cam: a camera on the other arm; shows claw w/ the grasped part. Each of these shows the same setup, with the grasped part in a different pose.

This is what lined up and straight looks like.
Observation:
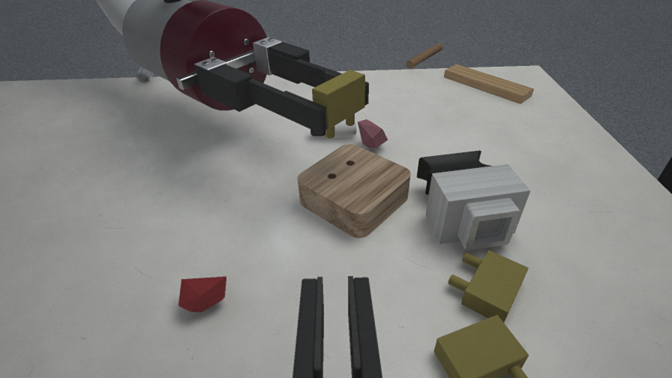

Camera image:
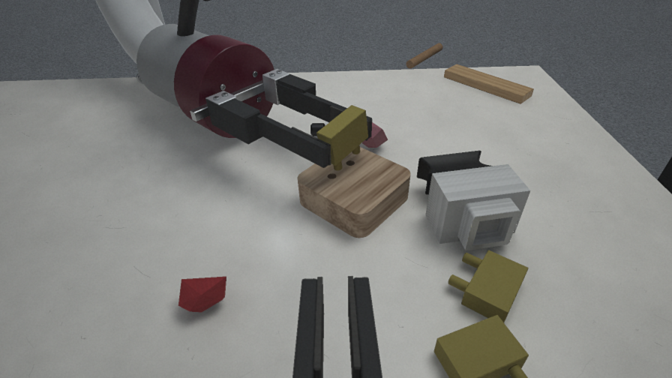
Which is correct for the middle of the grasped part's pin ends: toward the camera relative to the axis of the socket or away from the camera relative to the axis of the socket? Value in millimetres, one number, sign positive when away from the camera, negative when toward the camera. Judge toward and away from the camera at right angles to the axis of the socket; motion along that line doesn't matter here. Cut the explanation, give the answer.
+3
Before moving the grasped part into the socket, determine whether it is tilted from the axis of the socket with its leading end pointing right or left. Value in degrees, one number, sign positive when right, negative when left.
+5.9
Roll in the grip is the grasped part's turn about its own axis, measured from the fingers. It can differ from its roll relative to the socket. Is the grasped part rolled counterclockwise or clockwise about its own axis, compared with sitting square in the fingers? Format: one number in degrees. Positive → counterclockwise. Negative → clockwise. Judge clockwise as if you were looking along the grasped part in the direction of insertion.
0.0
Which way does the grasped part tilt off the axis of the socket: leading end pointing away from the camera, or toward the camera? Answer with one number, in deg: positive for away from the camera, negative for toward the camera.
+6.0
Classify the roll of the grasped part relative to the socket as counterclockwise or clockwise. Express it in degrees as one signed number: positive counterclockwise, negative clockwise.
0.0
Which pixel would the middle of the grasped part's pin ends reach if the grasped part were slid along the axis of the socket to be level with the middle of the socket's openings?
[347, 166]

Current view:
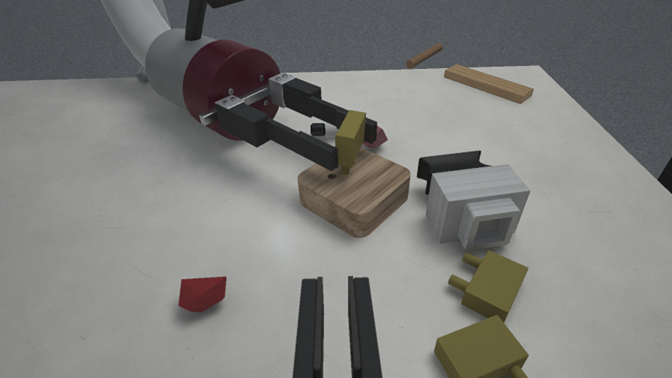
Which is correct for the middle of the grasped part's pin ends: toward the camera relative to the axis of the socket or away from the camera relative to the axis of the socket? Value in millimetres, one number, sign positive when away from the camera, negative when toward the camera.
+5
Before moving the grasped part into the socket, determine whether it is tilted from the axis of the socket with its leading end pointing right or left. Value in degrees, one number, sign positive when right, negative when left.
-3.5
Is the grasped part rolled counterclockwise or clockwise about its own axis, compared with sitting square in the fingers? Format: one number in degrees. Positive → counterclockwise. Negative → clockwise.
+25.3
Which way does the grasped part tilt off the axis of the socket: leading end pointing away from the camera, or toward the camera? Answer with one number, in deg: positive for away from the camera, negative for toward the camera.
+0.4
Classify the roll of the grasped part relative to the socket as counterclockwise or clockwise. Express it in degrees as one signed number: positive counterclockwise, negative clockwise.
+25.4
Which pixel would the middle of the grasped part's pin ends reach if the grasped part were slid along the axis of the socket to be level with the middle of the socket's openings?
[348, 165]

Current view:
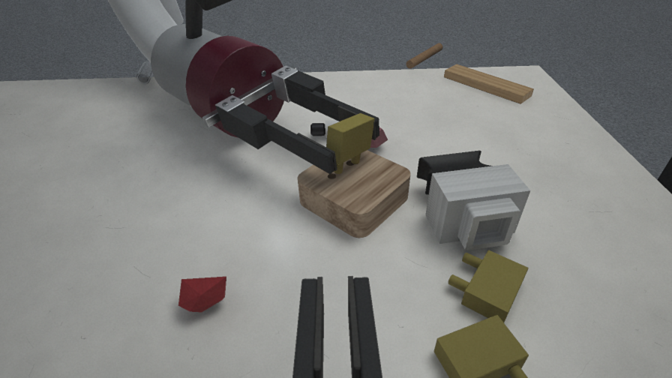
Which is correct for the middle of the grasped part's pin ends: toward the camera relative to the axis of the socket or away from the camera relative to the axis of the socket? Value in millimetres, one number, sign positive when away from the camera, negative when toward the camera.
-2
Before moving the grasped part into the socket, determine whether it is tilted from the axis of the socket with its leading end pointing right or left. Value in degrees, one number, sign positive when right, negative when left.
-6.6
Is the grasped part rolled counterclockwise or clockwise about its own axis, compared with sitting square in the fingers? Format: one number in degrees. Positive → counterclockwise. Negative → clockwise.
+4.8
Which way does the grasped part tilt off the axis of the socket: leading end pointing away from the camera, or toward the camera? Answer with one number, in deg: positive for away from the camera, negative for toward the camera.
-7.4
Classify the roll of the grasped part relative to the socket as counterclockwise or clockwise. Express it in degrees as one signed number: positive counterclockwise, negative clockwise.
+2.4
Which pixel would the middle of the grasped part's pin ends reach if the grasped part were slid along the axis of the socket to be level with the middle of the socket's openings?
[346, 170]

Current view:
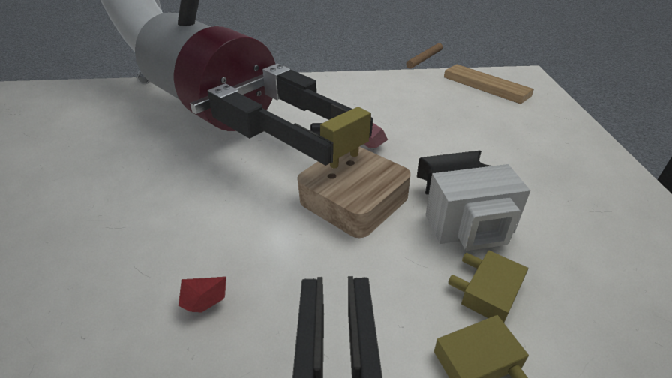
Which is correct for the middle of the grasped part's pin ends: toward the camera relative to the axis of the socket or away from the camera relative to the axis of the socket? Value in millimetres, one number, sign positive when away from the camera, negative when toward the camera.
+3
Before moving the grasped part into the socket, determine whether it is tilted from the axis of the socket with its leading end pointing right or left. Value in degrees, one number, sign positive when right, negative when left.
-2.9
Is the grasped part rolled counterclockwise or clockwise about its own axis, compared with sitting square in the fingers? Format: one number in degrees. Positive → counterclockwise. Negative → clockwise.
-4.3
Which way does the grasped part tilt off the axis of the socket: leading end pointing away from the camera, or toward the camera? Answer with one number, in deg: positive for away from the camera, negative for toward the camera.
+0.6
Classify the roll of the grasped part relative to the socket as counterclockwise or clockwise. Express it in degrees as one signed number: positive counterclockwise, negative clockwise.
-4.3
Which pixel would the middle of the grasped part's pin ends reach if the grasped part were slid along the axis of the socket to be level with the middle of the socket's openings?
[344, 167]

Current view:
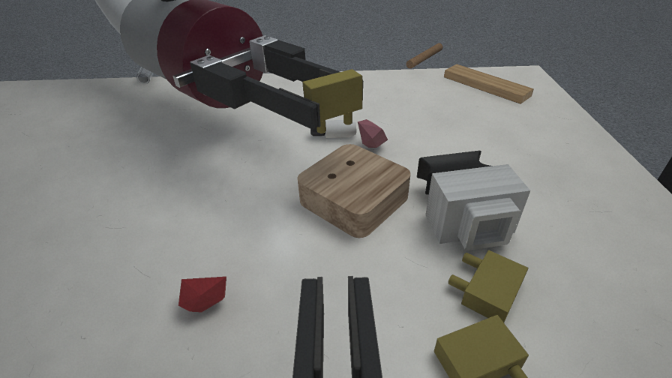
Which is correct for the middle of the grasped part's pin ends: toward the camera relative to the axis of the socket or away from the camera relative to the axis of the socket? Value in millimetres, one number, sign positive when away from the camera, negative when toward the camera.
+4
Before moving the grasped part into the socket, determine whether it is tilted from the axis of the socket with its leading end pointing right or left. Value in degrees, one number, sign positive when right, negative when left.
+1.0
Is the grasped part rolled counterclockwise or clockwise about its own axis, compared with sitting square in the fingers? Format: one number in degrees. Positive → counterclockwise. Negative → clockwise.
-20.0
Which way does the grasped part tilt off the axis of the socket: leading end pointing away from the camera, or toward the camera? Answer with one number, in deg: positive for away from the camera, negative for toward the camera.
-0.8
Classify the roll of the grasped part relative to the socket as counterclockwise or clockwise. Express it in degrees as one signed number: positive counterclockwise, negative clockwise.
-20.0
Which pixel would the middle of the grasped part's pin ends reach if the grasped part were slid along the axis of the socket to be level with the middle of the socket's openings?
[336, 166]

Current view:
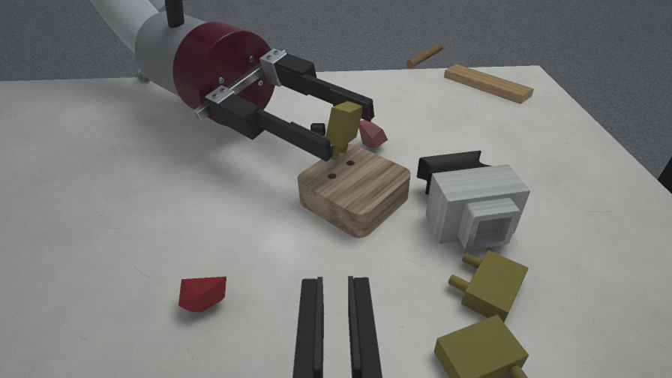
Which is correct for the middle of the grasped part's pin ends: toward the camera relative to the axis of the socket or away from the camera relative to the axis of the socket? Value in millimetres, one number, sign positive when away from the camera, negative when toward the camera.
-2
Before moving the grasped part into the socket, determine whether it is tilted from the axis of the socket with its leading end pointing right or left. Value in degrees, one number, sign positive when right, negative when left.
-13.1
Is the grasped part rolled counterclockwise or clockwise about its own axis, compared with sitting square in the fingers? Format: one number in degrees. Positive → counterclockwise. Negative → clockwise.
+22.9
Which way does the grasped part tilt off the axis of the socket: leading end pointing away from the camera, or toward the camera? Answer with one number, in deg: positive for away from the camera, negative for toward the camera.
-17.3
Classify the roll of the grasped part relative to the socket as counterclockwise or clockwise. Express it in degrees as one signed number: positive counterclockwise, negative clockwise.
+22.2
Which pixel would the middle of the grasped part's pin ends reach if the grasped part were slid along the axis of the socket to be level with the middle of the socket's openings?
[338, 171]

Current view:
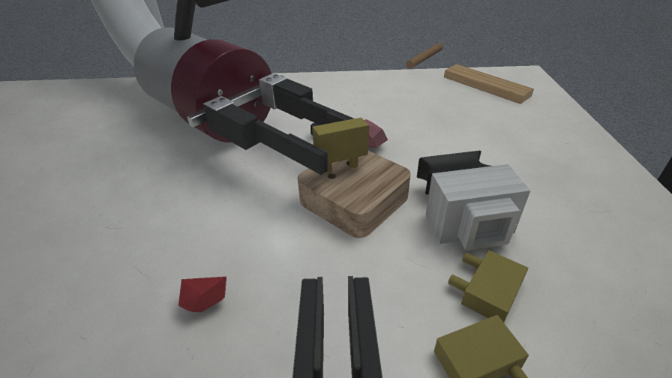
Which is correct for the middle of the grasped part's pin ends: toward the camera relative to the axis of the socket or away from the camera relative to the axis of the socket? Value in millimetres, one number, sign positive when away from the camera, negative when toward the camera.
-3
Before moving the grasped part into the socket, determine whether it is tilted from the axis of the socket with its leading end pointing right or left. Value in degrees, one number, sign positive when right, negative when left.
-1.4
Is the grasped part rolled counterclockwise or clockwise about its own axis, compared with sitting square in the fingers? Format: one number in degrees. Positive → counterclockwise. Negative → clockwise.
-26.1
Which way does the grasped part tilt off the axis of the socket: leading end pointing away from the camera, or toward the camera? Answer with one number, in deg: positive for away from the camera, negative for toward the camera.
-2.7
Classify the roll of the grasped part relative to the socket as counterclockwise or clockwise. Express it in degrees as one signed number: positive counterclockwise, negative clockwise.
-26.1
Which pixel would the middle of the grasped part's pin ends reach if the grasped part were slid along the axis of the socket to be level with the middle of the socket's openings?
[340, 171]
